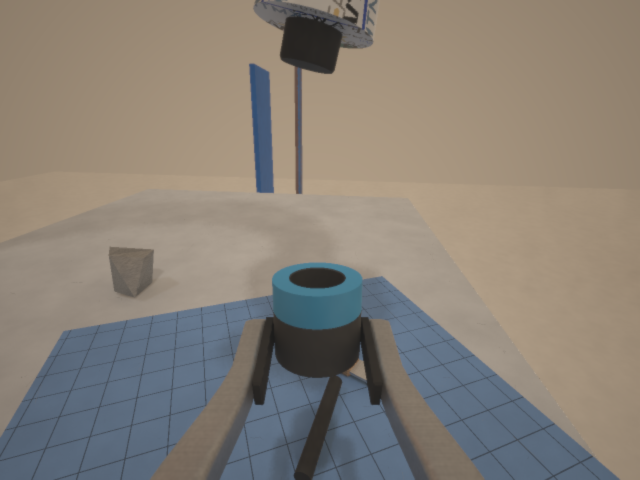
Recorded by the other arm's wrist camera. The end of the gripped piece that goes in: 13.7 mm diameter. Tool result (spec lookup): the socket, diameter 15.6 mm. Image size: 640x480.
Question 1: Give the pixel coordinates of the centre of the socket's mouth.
(317,277)

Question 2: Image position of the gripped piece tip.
(306,66)

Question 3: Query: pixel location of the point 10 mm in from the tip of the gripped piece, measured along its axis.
(316,19)

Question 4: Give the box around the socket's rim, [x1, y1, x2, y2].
[290, 267, 344, 287]

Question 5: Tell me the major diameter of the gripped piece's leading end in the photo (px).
54

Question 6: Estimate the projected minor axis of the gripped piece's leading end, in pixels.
8

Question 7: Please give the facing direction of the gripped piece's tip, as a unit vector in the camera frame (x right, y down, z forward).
[-0.23, 0.91, 0.35]

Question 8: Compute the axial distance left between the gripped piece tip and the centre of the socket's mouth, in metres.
0.0547

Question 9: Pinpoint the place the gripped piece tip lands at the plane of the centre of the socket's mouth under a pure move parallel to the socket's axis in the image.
(308,275)

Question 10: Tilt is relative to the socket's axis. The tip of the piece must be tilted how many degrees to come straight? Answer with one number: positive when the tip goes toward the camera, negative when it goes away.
+6.0°

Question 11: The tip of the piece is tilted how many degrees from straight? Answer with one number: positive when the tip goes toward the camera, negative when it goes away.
-6.0°

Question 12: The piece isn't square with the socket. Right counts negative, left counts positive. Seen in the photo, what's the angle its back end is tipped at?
-13.2°

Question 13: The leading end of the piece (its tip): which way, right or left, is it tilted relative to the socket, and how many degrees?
Left, 13.2°
